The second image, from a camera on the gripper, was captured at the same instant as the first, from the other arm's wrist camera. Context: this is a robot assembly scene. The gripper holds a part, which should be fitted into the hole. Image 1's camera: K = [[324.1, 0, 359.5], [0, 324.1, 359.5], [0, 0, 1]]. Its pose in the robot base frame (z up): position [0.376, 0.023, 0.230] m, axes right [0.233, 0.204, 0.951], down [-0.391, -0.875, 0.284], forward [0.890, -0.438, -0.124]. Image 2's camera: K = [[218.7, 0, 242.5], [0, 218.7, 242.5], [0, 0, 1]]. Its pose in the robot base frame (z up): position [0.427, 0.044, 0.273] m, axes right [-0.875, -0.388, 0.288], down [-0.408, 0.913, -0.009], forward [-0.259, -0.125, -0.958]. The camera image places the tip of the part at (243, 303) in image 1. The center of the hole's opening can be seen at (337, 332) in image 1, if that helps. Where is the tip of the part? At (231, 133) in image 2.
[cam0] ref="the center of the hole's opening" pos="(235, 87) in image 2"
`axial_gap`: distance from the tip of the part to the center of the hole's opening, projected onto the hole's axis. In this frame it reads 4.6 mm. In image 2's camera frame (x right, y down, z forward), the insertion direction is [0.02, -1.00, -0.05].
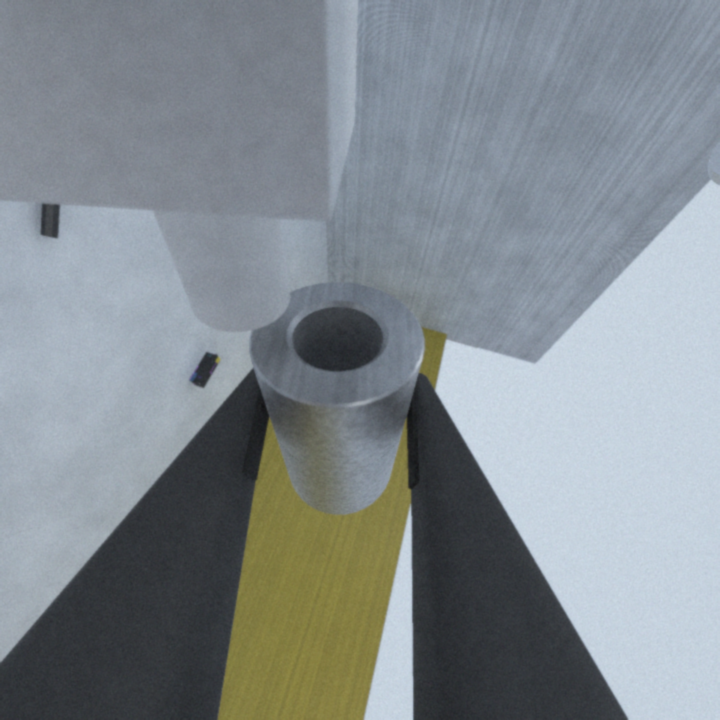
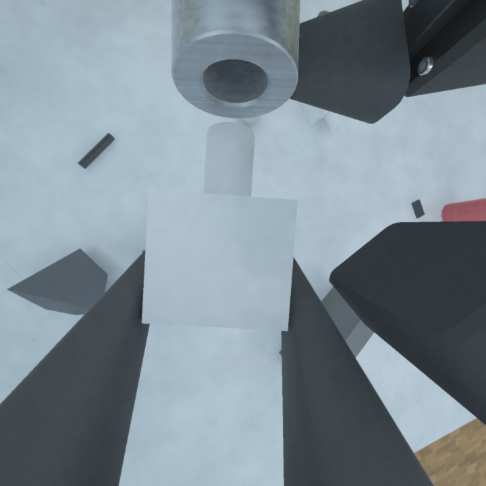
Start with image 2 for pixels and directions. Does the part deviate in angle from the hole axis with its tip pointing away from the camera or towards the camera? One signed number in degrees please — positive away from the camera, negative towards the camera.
0.5

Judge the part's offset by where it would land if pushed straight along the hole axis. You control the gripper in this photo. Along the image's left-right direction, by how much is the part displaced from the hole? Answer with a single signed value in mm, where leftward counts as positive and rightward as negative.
+1.0 mm

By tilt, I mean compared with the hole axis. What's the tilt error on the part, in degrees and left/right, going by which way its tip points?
2.9° right

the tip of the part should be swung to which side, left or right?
left

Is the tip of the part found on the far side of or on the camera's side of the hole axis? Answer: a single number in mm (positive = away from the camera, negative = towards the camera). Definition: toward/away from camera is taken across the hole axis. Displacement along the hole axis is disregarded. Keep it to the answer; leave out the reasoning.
16.6

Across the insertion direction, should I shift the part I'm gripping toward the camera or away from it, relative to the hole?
I should shift it toward the camera.
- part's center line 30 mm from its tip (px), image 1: (186, 77)
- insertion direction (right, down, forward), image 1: [-0.04, 0.66, 0.75]
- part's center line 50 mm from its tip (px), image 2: (221, 280)
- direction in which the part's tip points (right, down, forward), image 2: [0.07, -1.00, -0.04]
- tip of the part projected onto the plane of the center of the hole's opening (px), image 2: (231, 119)
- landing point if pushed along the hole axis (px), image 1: (249, 322)

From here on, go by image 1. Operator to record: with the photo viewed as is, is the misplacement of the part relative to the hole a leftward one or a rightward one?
Leftward

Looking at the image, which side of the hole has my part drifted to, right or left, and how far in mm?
Left, 15.6 mm
